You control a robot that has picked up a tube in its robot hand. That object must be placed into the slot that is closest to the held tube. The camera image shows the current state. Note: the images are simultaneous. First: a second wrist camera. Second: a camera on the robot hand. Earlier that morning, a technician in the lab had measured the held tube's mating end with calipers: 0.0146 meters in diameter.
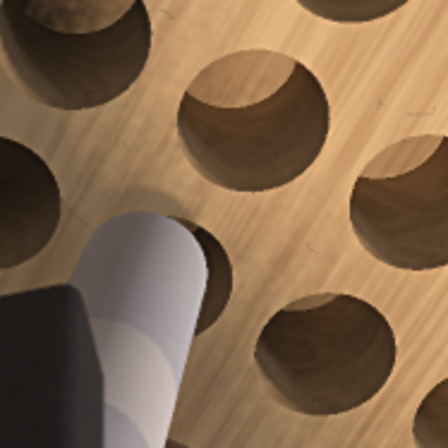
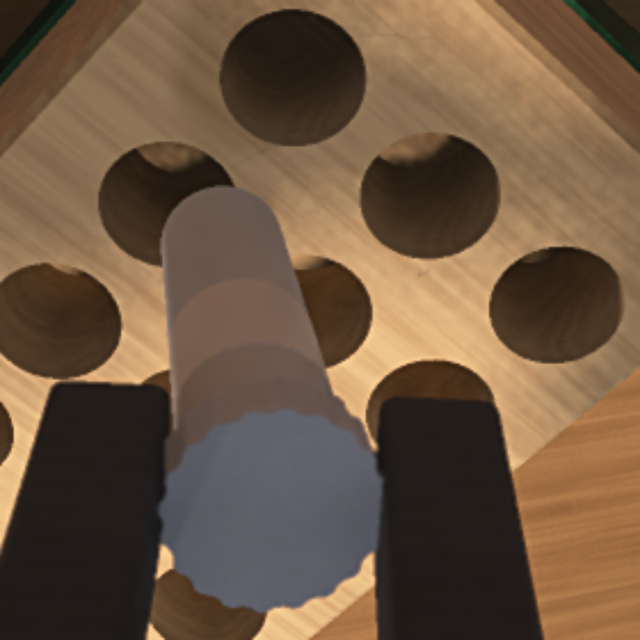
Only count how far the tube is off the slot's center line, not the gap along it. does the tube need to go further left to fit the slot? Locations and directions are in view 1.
no
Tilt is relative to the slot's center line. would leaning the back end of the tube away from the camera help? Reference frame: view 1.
yes
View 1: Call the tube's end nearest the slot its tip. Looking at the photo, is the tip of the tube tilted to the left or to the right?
To the right.
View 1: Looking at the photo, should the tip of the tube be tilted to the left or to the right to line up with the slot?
To the left.
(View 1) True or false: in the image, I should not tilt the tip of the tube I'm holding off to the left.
False
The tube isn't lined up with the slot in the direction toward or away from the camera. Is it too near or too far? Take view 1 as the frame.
Too near
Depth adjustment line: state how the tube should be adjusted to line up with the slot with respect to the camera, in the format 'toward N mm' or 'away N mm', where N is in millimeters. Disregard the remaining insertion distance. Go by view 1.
away 7.2 mm
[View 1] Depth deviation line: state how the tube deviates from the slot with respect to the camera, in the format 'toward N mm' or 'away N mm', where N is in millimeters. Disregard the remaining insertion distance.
toward 7.2 mm
